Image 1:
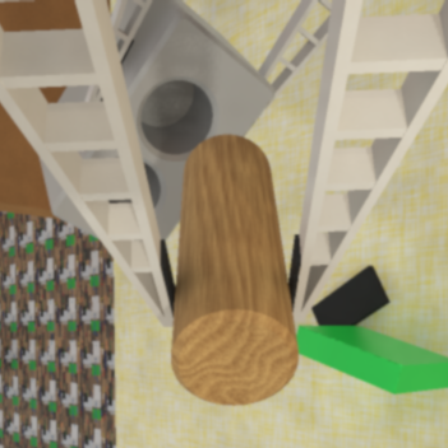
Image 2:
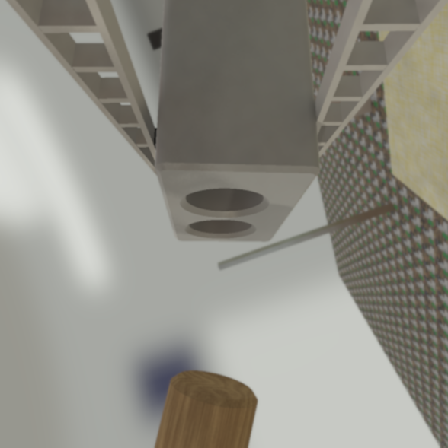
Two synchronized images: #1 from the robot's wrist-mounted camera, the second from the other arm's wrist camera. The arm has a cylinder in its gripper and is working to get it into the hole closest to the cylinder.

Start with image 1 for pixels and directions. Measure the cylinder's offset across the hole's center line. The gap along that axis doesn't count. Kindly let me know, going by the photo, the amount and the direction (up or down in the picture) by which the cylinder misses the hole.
Up, 6 mm
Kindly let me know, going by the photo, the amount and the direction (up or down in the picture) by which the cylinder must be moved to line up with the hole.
Down, 6 mm
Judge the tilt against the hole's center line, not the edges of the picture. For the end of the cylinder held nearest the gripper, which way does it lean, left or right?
left
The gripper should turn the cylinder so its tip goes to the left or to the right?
So the tip goes to the left.
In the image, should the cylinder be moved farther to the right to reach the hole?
No
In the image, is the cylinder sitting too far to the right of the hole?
Yes
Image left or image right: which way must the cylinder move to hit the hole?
Image left
